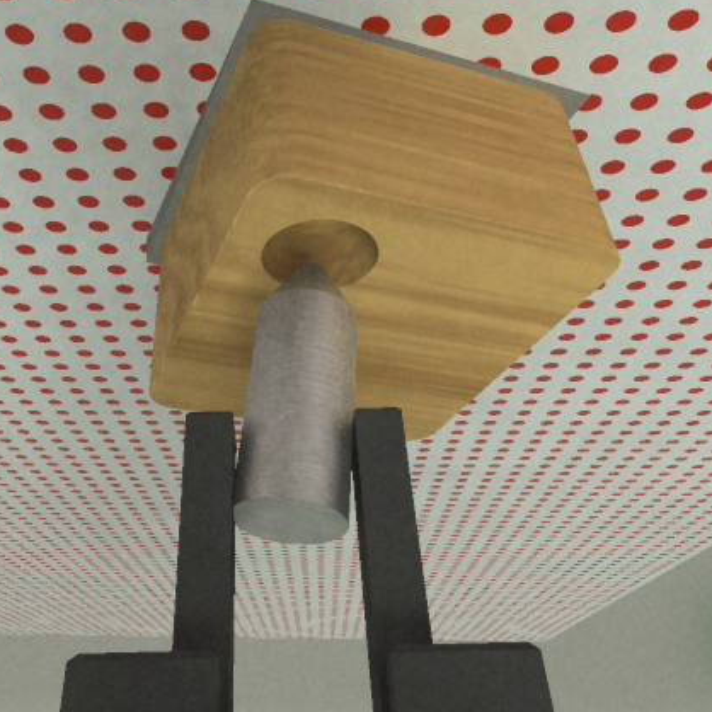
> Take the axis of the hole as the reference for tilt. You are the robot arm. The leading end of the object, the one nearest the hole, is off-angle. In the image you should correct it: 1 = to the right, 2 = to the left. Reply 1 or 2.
2
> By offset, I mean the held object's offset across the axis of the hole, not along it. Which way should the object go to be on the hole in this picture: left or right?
right
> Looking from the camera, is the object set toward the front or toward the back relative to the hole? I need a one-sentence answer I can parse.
It is set toward the front.
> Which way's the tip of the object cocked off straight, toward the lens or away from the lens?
Away
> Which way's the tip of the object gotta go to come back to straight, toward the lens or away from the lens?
Toward
